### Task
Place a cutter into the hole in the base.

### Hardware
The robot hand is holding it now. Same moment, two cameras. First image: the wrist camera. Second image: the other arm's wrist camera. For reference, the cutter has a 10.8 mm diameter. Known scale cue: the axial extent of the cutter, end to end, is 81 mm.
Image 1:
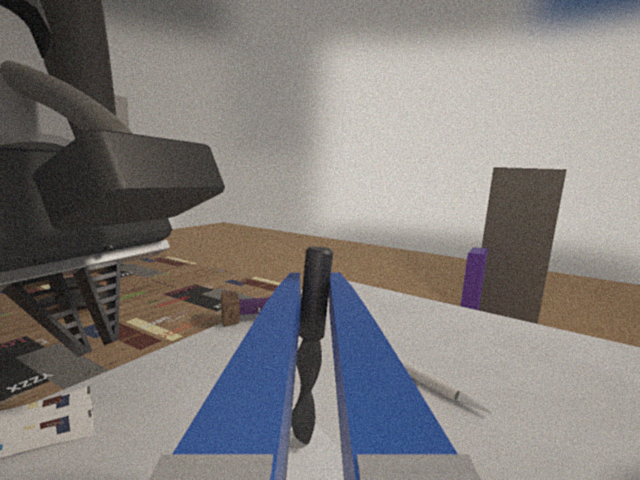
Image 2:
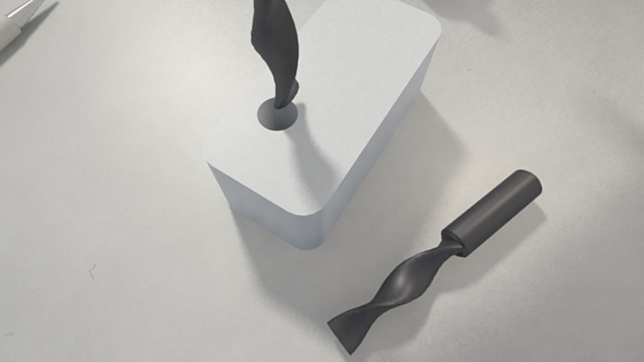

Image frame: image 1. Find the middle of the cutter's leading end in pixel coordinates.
x=301, y=436
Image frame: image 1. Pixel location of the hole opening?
x=297, y=438
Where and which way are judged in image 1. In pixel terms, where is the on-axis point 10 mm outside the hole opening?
x=297, y=418
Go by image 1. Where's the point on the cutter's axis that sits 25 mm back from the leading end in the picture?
x=306, y=381
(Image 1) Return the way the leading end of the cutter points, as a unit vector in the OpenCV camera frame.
[-0.10, 0.98, 0.16]
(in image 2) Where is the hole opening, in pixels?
x=277, y=113
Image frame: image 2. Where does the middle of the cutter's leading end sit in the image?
x=286, y=95
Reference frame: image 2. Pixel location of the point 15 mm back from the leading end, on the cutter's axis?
x=277, y=54
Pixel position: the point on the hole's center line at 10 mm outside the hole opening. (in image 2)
x=274, y=91
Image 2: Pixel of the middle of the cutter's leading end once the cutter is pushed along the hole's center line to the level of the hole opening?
x=287, y=104
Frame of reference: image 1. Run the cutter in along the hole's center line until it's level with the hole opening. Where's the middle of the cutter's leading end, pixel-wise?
x=300, y=445
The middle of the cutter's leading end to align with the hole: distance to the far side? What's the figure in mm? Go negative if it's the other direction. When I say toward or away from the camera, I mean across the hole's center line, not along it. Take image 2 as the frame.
-2.6
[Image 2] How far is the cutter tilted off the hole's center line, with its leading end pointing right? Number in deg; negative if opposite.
+4
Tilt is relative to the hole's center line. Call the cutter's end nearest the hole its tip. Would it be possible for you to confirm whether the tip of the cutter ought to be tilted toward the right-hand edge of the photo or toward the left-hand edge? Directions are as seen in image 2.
It ought to be tilted toward the left-hand edge.
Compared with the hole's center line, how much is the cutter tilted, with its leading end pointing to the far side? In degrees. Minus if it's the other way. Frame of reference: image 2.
-2
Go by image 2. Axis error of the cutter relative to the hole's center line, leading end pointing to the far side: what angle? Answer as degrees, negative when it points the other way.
-2
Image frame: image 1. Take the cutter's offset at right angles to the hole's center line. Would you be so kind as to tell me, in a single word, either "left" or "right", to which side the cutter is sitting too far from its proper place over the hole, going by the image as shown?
right
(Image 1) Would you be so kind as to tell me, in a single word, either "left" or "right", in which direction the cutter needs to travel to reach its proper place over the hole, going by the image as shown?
left
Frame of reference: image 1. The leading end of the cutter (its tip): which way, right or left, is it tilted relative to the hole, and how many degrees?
Left, 3°
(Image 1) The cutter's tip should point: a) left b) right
b
